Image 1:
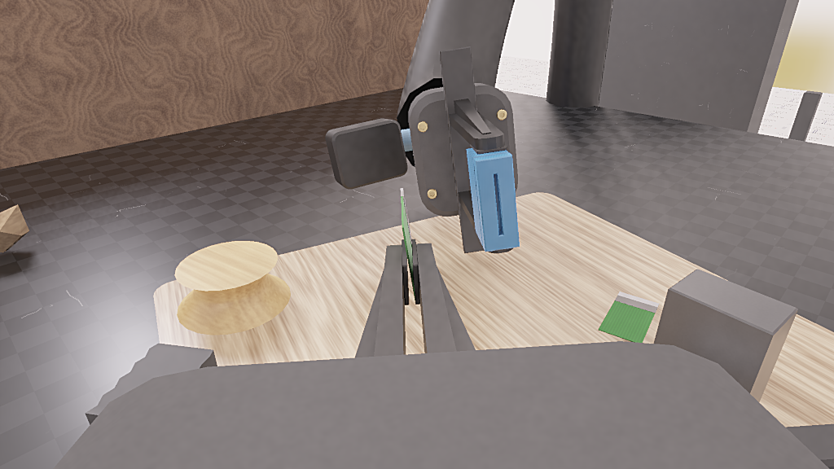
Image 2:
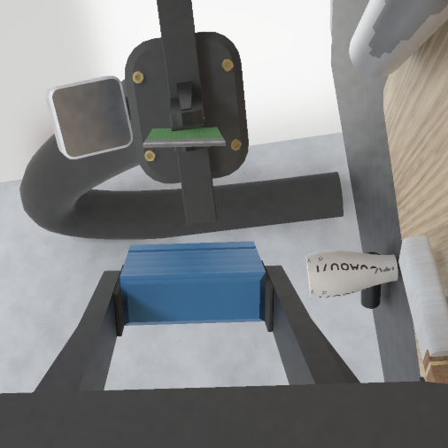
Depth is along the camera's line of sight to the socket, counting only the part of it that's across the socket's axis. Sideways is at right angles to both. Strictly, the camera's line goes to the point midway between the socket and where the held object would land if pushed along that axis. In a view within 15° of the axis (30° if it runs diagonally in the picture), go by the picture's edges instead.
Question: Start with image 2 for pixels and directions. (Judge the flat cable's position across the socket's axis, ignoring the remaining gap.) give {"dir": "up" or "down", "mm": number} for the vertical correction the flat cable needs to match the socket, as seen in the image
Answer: {"dir": "down", "mm": 30.0}

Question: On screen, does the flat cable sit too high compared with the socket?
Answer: Yes

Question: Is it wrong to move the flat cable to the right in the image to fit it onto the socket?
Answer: No
